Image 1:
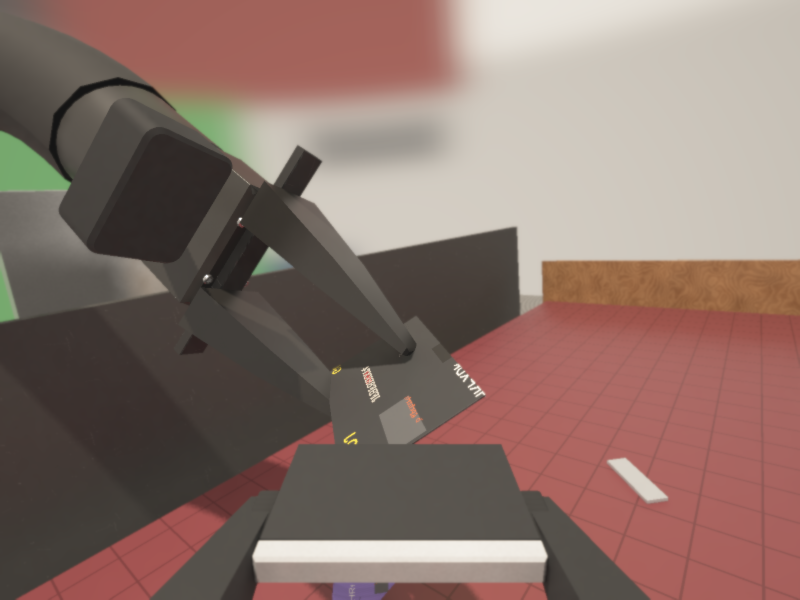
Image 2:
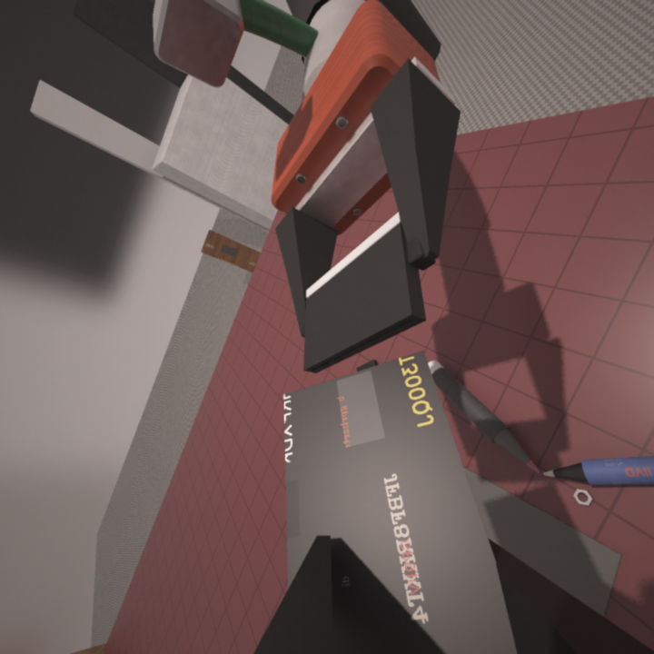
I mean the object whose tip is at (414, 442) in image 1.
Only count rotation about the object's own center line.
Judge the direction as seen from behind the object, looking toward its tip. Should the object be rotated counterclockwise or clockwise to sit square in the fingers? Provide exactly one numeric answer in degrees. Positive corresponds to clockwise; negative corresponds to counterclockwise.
25

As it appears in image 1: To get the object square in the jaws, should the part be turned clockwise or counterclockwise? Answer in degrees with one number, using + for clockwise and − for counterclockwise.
-25
